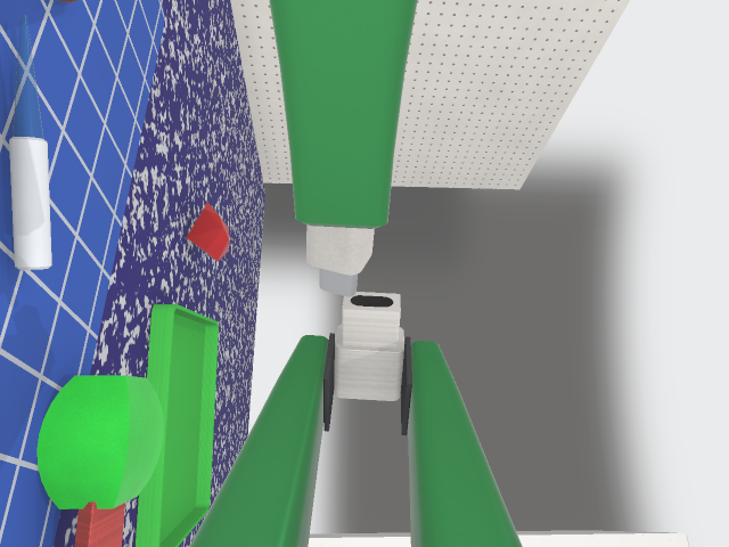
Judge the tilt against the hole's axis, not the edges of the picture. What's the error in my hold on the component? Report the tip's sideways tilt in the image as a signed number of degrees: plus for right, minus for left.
-2°
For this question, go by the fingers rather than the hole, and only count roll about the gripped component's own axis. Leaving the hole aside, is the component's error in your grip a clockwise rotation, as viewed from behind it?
Yes
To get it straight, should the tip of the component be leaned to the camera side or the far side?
Lean it 6° to the camera side.
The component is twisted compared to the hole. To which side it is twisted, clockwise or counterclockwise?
Clockwise
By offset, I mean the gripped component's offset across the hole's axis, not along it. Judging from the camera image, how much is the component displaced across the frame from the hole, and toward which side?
7.6 mm toward the left
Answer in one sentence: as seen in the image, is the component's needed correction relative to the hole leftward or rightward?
Its needed correction is rightward.
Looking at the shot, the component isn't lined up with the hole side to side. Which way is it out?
Left
